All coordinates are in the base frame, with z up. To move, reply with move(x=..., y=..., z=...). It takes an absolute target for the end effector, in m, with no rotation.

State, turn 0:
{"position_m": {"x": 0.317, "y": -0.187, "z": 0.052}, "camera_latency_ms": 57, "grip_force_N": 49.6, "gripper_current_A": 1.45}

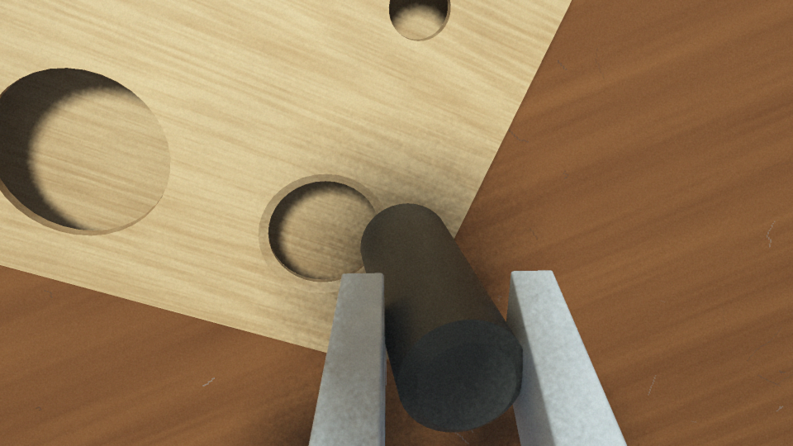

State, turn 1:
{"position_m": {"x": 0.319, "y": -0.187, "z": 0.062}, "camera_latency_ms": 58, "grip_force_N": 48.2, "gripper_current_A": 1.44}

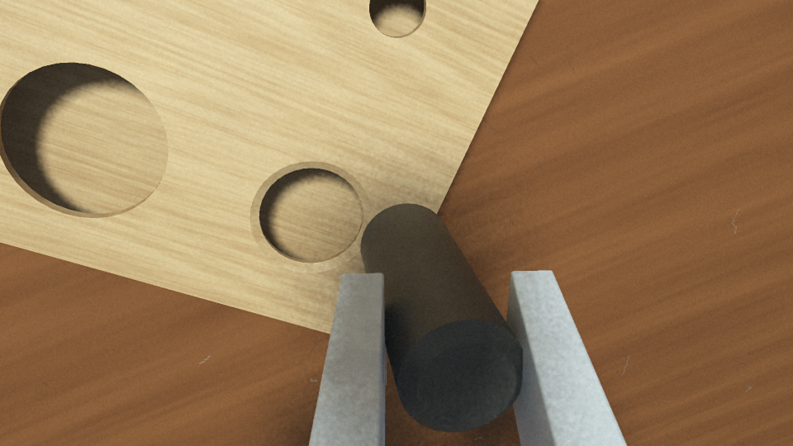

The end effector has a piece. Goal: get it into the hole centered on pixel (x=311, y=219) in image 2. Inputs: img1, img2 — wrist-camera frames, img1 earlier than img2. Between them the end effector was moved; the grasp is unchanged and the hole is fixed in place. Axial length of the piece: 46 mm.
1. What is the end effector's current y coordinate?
-0.187 m

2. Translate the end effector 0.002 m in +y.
move(x=0.319, y=-0.185, z=0.062)
